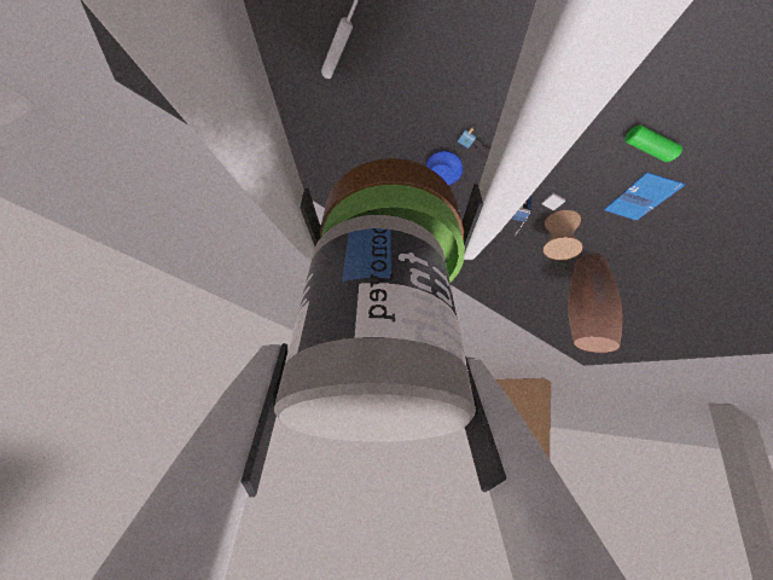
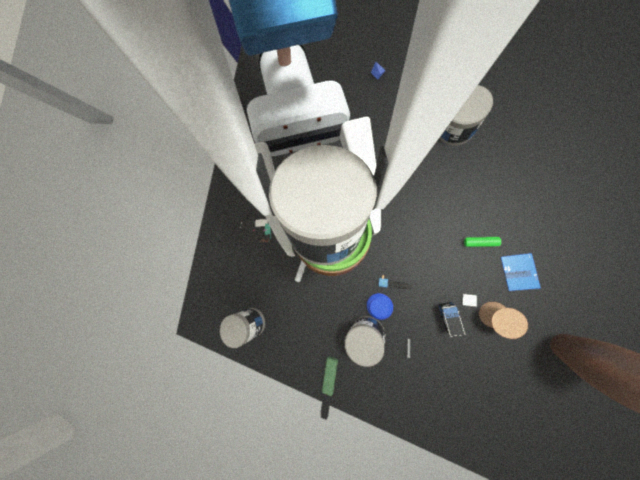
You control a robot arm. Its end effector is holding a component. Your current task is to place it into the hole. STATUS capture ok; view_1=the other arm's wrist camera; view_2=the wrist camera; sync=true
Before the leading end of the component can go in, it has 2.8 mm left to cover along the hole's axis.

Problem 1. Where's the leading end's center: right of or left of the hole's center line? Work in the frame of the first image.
left
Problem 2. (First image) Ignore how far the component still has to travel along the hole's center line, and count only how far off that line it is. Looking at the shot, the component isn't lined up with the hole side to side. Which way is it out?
Left
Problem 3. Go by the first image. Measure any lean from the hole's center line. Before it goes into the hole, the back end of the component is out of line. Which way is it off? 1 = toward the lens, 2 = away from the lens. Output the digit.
1
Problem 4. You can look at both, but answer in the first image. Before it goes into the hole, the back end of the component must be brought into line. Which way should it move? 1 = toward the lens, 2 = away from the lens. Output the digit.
2
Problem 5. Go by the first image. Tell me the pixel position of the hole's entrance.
(391, 263)
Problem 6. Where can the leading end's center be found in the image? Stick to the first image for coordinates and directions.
(379, 267)
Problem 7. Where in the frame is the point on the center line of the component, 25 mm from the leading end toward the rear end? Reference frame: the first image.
(378, 308)
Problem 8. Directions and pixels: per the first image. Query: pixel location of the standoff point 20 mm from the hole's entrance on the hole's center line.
(391, 295)
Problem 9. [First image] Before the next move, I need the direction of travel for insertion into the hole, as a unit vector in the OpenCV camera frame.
[0.00, -0.80, 0.60]
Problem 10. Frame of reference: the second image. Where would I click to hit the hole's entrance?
(331, 230)
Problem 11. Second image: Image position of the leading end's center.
(325, 230)
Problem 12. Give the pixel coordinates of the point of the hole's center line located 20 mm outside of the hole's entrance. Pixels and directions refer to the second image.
(331, 221)
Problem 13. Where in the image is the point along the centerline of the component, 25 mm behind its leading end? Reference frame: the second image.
(324, 219)
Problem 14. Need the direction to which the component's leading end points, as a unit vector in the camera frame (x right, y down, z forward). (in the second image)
[0.05, 0.33, 0.94]
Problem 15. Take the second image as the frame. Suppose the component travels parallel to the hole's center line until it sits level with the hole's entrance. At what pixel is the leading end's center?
(325, 231)
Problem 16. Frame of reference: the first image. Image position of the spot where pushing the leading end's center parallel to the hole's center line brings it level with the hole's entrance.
(379, 263)
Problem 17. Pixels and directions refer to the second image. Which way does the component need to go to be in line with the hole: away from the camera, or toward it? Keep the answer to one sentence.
It needs to go away from the camera.
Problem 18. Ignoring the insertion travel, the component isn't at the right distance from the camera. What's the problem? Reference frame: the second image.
It's too close to the camera.
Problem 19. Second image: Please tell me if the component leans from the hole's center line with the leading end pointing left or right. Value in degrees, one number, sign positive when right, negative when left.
0
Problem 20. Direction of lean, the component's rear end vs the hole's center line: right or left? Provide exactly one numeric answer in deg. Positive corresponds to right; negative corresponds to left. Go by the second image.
0
